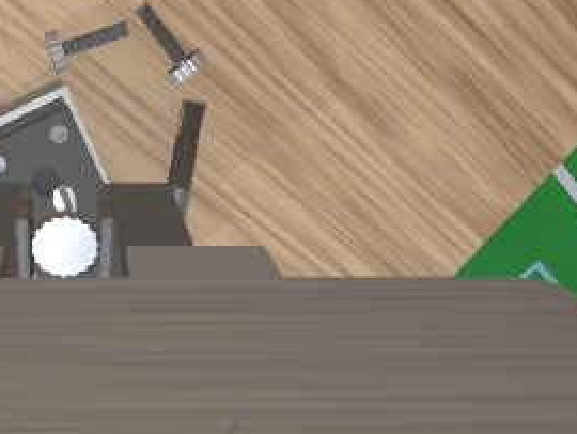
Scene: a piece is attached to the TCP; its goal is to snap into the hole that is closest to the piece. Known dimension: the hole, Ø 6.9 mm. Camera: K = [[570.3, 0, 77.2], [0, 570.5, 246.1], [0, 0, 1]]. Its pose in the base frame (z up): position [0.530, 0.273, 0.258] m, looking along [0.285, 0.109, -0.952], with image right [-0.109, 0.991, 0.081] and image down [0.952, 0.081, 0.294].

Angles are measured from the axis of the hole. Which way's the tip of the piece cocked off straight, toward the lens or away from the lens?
Toward
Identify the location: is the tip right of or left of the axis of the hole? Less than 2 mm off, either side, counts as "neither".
Right
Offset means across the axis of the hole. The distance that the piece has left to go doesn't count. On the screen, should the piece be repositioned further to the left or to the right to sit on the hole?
It should be repositioned further to the left.
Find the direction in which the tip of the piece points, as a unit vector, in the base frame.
[-0.18, 0.03, -0.98]
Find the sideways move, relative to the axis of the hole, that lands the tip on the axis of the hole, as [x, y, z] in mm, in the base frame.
[0.5, -2.8, 0.1]
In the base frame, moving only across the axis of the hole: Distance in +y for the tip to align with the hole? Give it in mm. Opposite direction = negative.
-2.8
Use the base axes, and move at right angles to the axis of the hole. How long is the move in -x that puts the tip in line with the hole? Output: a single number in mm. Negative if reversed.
-0.5
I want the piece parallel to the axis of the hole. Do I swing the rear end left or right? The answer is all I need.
Right
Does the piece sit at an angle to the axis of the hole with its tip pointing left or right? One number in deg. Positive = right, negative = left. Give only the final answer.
6.5
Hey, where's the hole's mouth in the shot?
[48, 181]
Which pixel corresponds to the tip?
[64, 196]
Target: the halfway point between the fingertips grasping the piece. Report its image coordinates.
[64, 223]
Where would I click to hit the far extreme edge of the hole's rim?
[52, 192]
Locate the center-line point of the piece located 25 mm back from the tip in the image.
[64, 239]
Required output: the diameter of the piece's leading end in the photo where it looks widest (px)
22 px
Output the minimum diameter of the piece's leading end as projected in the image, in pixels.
21 px
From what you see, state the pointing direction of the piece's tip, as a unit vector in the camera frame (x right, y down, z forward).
[-0.03, -0.46, 0.89]
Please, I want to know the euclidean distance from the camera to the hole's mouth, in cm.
16.3 cm
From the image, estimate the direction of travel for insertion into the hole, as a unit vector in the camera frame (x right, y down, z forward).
[-0.12, -0.37, 0.92]
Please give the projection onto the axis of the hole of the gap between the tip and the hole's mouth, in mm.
15.5 mm
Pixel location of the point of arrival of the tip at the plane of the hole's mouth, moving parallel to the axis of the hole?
[58, 180]
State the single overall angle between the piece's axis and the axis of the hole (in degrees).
7.6°
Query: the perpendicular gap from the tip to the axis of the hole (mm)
2.9 mm
